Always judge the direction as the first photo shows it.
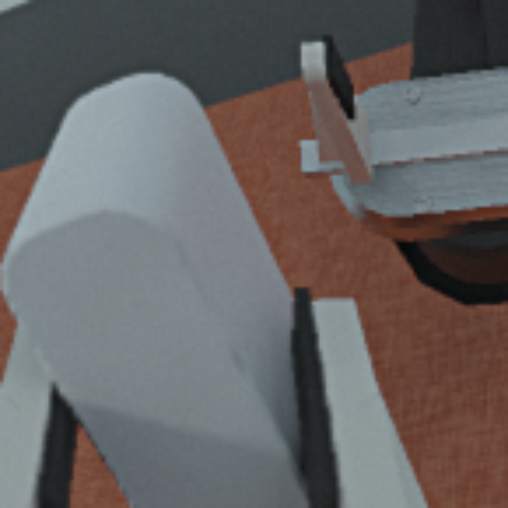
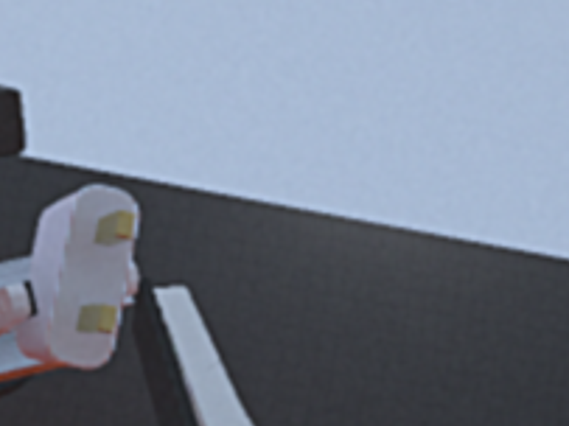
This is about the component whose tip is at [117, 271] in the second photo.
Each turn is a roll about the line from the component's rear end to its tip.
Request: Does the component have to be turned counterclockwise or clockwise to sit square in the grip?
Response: Clockwise
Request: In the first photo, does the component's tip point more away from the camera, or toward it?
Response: Away
